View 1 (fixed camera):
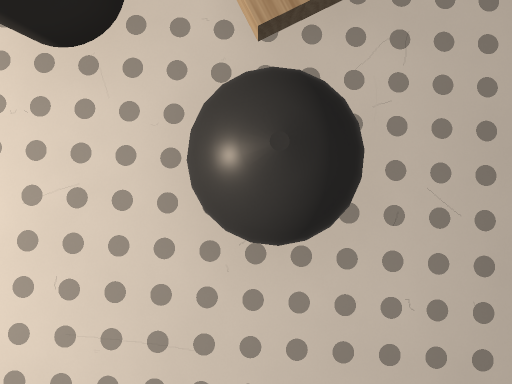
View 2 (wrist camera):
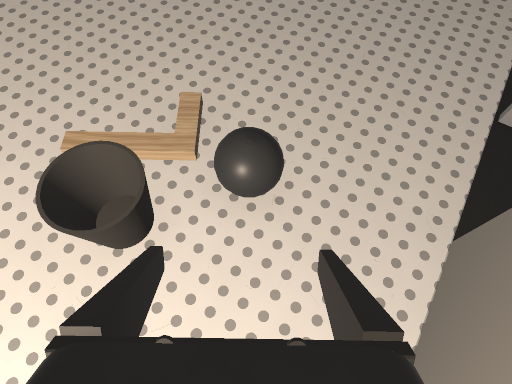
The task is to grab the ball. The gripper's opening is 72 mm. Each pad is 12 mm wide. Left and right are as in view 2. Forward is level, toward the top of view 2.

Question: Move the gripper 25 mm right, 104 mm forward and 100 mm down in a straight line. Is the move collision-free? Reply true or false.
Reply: true
